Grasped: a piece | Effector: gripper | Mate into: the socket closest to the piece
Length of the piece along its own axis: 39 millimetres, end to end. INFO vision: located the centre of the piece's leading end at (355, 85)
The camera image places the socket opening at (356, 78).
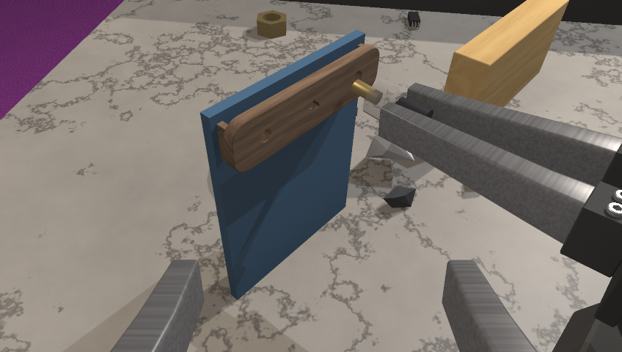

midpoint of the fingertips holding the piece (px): (397, 108)
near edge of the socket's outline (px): (353, 77)
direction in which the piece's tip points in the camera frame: [-0.77, -0.53, 0.37]
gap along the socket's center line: 3 mm
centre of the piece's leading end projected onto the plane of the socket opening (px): (350, 83)
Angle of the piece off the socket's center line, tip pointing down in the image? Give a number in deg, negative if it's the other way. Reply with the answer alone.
-4
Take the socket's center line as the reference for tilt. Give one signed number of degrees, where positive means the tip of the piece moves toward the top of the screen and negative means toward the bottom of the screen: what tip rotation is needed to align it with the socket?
-4
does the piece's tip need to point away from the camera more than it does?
yes
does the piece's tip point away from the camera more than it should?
no
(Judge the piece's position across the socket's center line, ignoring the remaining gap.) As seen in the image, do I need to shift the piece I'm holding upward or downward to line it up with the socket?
upward
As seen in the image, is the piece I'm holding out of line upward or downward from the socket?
downward
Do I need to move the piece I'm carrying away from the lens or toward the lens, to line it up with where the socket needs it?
I need to move it away from the lens.
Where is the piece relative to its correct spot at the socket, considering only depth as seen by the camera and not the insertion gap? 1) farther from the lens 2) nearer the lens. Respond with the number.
2
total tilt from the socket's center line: 7 degrees
